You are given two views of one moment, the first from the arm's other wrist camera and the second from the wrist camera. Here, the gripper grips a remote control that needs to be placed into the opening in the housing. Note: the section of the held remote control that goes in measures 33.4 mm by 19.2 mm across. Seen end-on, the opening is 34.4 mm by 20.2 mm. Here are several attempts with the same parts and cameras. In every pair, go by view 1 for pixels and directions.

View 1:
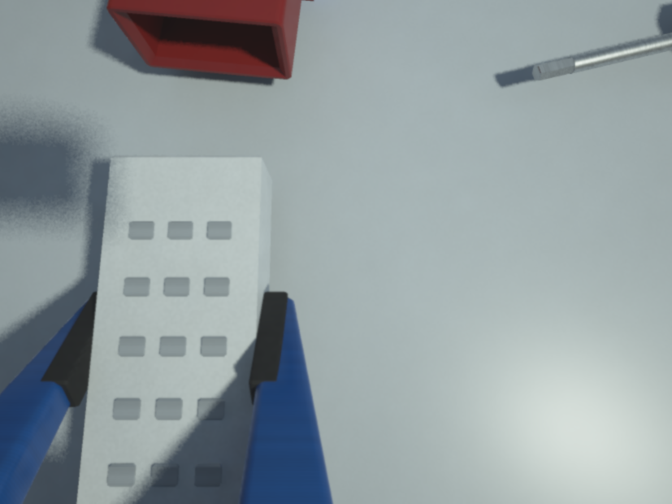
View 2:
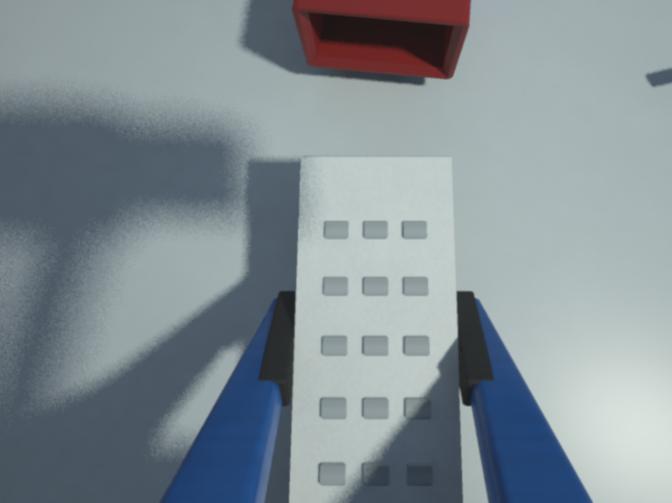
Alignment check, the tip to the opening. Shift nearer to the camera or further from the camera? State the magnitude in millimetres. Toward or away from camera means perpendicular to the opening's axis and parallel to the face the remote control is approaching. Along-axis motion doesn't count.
nearer, 0.8 mm
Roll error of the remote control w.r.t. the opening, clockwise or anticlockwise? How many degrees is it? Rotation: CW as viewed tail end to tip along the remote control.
0°
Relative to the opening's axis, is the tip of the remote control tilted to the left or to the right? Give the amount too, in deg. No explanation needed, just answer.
left, 6°
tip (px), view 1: (198, 167)
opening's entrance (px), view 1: (207, 47)
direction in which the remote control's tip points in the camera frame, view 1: [0.00, -0.98, 0.20]

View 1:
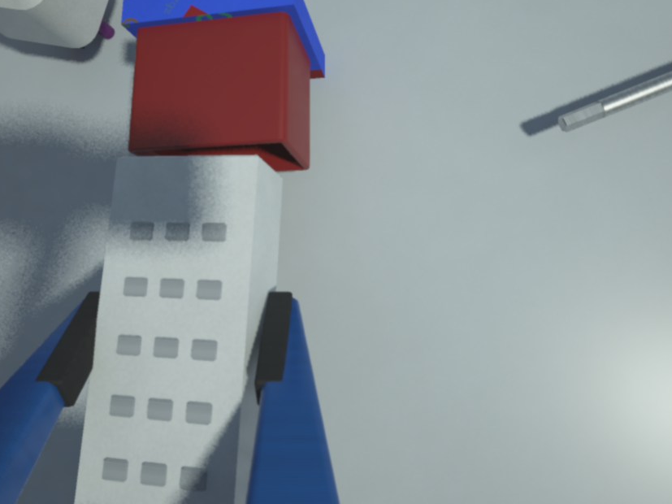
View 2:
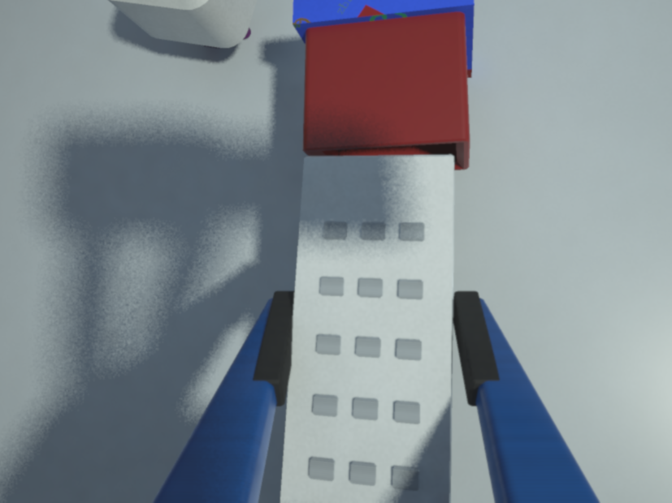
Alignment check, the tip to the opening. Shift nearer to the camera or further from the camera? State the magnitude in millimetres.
further, 10.5 mm
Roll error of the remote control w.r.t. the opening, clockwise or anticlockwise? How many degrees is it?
0°
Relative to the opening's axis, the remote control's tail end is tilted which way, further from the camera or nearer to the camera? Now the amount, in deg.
further, 1°
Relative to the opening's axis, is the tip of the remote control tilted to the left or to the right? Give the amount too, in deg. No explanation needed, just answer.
right, 2°
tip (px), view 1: (204, 166)
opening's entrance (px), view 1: (224, 161)
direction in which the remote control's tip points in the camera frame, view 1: [0.04, -0.98, 0.17]

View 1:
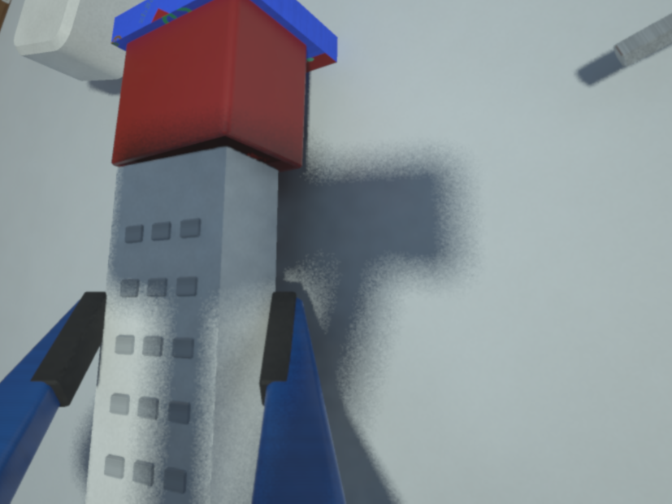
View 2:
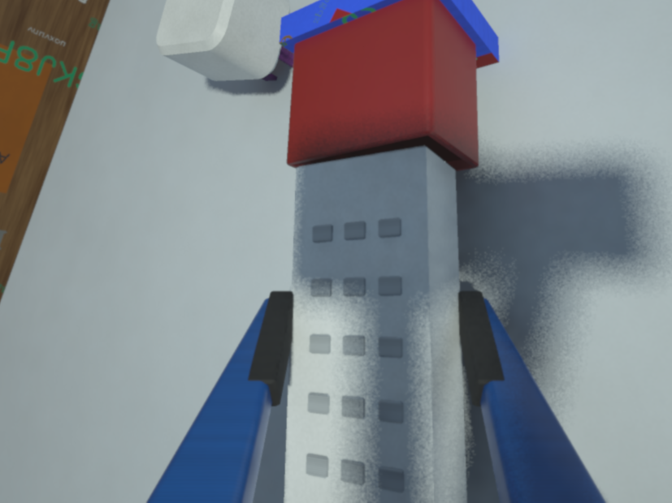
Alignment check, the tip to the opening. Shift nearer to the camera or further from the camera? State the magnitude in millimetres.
further, 1.3 mm
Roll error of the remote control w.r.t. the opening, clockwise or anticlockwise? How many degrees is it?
clockwise, 6°
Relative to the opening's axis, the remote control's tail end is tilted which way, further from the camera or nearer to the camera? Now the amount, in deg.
further, 1°
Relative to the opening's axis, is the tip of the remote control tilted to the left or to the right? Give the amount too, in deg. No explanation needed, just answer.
left, 2°
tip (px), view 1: (198, 167)
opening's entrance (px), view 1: (206, 166)
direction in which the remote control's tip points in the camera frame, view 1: [0.00, -0.98, 0.20]
